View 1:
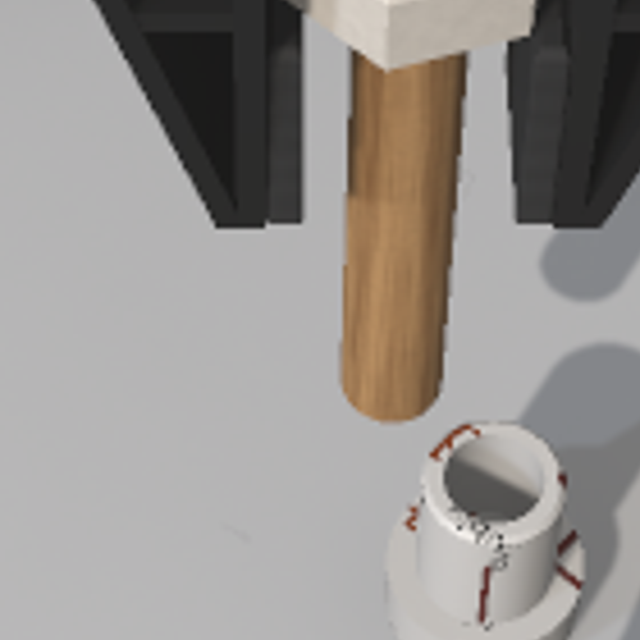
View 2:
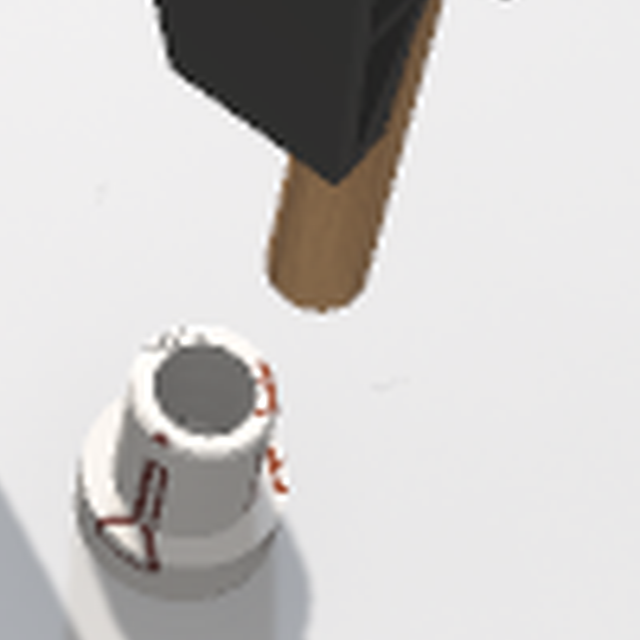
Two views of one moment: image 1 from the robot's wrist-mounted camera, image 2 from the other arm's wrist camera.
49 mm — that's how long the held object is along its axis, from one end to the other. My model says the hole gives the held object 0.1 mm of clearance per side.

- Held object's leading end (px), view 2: [316, 266]
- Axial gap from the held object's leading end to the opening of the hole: 8.9 mm
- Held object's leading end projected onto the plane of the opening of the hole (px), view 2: [297, 337]
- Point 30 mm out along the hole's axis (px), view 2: [268, 138]
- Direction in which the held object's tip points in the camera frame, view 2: [-0.05, 0.63, 0.77]
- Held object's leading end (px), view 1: [391, 379]
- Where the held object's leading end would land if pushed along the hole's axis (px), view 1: [387, 451]
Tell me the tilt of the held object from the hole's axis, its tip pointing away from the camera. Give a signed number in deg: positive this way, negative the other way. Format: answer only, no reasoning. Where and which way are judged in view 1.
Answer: 1
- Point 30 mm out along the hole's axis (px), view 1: [523, 214]
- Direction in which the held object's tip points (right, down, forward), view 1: [0.00, 0.62, 0.79]
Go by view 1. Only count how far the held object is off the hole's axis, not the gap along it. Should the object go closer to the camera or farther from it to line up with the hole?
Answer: Closer
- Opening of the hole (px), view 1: [494, 478]
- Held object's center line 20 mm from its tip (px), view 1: [401, 200]
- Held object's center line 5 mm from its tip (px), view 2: [327, 224]
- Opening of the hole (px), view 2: [205, 389]
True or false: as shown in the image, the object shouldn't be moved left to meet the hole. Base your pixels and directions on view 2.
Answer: False
